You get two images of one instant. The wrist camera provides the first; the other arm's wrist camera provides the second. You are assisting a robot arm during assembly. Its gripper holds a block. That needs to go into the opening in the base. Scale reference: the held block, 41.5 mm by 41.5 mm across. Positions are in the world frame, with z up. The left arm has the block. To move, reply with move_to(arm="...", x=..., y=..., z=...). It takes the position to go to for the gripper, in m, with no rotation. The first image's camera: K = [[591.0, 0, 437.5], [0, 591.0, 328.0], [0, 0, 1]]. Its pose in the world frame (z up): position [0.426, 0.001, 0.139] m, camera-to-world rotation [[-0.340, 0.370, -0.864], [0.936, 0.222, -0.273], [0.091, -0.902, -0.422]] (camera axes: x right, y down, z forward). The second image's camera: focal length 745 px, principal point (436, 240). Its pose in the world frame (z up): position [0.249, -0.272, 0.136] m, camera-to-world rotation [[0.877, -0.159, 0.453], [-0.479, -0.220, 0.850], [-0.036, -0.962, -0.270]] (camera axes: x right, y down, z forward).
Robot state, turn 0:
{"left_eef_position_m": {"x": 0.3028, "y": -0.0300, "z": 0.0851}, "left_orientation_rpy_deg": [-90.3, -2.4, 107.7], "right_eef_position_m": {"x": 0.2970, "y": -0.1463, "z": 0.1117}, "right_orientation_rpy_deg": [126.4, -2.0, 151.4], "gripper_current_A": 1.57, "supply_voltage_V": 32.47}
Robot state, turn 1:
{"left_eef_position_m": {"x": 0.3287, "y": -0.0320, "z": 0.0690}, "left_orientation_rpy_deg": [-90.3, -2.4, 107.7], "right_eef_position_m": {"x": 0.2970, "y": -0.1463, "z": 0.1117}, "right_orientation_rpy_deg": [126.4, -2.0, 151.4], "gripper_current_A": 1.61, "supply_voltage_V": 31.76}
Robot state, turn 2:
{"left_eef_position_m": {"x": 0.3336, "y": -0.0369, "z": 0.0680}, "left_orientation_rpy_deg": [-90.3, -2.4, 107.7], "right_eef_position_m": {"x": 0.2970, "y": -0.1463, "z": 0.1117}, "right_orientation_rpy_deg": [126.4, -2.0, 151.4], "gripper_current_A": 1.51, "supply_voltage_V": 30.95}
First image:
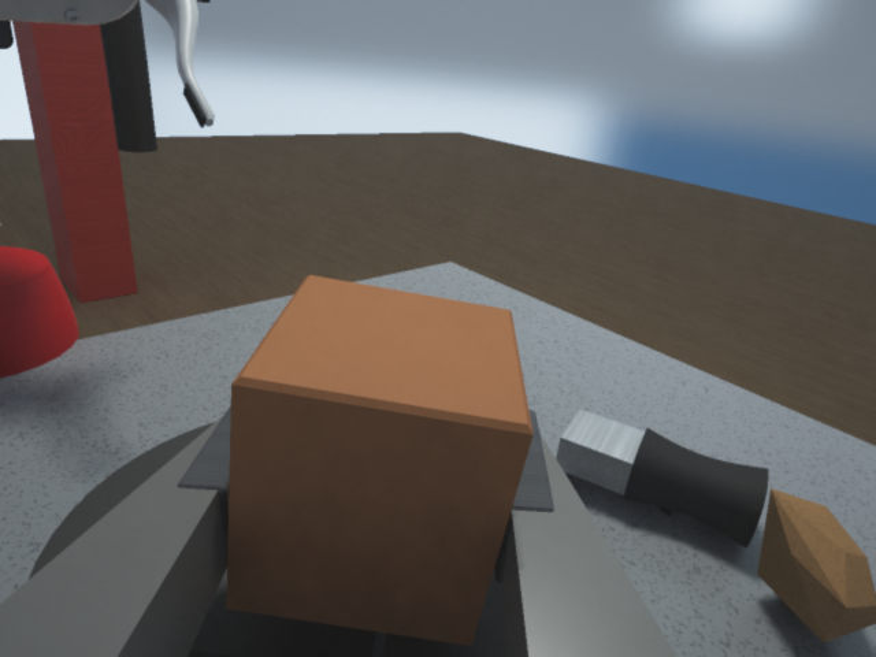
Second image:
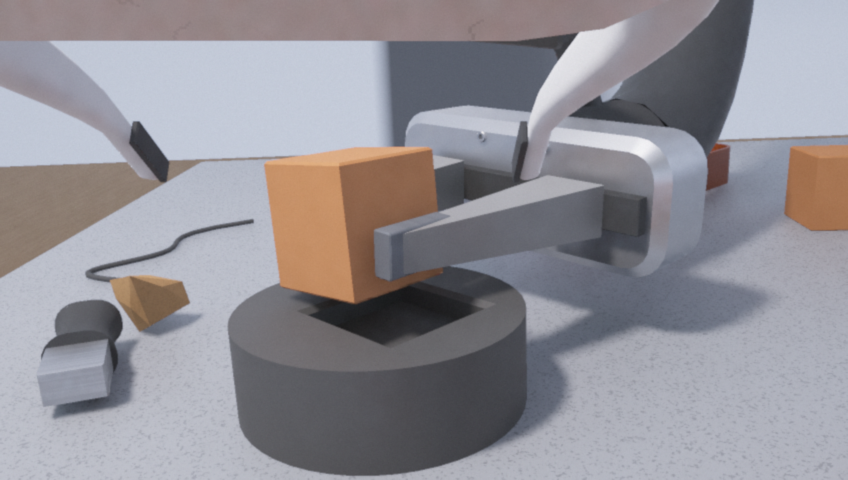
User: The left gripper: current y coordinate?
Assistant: -0.0369
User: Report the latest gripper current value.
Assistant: 1.51 A
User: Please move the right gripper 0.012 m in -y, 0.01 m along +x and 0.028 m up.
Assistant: move_to(arm="right", x=0.3070, y=-0.1583, z=0.1397)
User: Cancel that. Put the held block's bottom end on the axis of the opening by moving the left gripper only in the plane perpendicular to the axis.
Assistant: move_to(arm="left", x=0.3387, y=-0.0542, z=0.0680)
